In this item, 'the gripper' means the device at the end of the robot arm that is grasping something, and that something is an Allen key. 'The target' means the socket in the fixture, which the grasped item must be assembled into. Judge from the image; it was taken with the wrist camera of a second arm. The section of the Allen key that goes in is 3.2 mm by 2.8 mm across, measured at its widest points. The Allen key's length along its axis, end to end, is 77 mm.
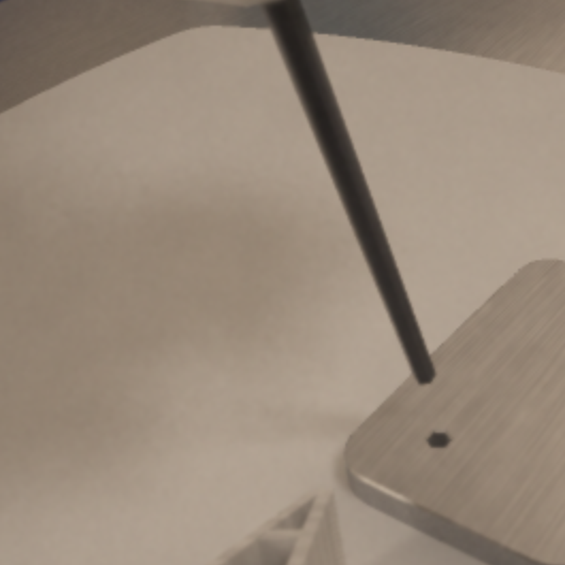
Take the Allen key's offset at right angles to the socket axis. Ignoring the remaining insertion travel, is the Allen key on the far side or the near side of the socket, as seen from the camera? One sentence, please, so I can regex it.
It is on the far side.
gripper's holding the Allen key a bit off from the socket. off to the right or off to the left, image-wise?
to the left
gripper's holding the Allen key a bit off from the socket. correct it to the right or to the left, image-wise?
to the right
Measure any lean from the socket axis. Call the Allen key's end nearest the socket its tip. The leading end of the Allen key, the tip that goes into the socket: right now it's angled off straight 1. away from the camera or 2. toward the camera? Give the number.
1
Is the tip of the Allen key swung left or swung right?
It's swung right.
